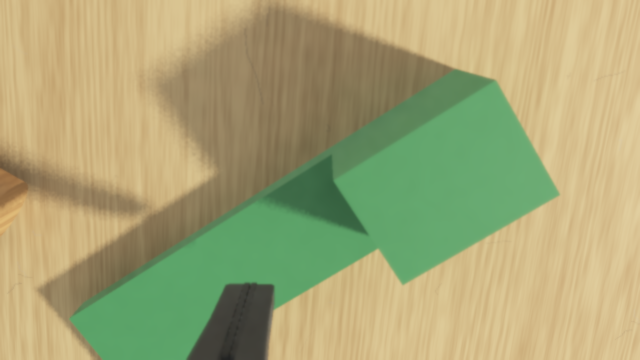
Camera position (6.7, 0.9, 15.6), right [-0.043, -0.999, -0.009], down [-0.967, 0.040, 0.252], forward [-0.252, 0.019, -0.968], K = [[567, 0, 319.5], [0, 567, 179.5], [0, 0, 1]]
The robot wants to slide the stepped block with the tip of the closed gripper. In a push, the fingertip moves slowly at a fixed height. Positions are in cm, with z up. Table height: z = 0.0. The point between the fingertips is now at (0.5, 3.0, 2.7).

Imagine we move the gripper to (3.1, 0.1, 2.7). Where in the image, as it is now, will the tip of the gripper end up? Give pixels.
(364, 184)

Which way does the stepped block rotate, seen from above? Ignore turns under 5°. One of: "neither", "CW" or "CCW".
neither
